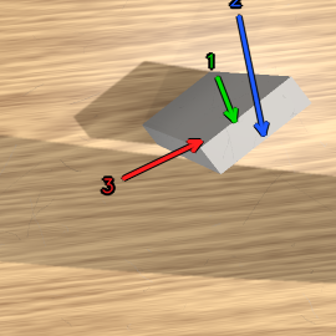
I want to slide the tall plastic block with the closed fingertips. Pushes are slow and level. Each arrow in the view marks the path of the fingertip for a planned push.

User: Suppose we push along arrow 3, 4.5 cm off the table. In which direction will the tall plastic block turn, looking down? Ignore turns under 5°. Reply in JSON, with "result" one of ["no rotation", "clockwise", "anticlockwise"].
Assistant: {"result": "anticlockwise"}
